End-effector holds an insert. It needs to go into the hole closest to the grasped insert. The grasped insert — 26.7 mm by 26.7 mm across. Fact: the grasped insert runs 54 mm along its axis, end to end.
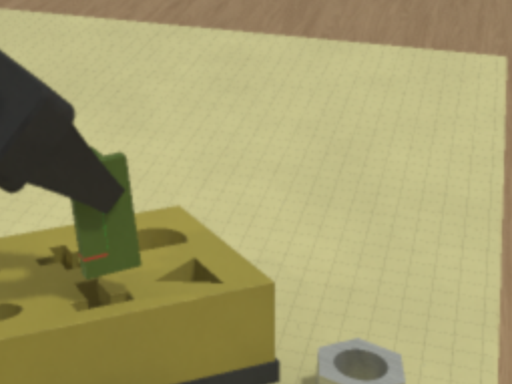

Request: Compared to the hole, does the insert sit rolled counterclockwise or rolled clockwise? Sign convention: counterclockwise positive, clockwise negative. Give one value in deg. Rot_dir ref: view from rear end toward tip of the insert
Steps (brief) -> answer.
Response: Across its tip, its midline runs from (78, 270) to (132, 256)
Matched to the hole, that would run from (79, 270) to (131, 256)
So it's rolled about 2° clockwise
Answer: -2
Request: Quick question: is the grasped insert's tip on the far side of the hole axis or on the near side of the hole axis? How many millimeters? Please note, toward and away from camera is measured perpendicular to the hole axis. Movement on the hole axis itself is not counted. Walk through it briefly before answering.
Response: Tip at (105, 263), hole at (95, 292)
Gap along the axis ≈ 12.8 mm
Pushed straight in, it lands at (106, 287)
Its miss has a component of 4.3 px to the far side
Scale that way ≈ 0.93 px/mm
Offset = 4.3 / 0.93 = 4.6 mm
Answer: 4.6 mm to the far side
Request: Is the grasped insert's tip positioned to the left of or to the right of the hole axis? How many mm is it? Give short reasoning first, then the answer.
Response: Tip at (105, 263), hole at (95, 292)
Gap along the axis ≈ 12.8 mm
Pushed straight in, it lands at (106, 287)
Its miss has a component of 11.3 px right
Scale that way ≈ 2.12 px/mm
Offset = 11.3 / 2.12 = 5.3 mm
Answer: 5.3 mm right
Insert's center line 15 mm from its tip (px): (101, 233)
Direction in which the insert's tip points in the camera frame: [0.14, 0.96, 0.26]
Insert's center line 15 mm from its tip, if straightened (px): (104, 233)
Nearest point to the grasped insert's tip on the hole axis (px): (94, 267)
